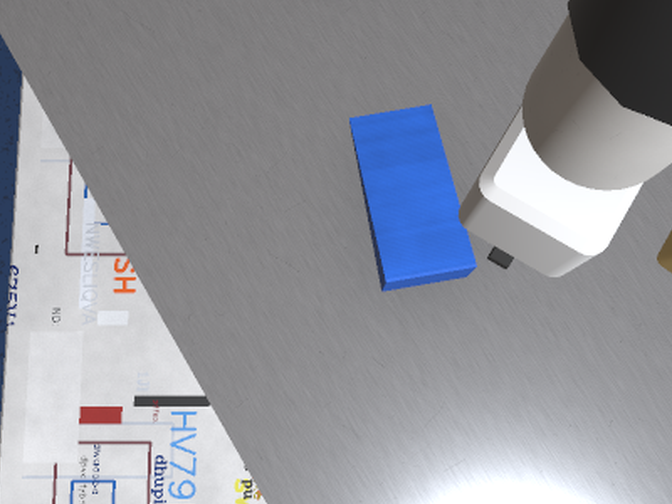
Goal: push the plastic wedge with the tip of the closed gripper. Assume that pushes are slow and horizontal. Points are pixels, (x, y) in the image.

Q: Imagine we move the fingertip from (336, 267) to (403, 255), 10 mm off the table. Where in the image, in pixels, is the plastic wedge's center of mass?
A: (413, 216)

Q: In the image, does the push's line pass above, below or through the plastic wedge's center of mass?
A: Below it

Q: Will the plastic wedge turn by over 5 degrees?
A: Yes.
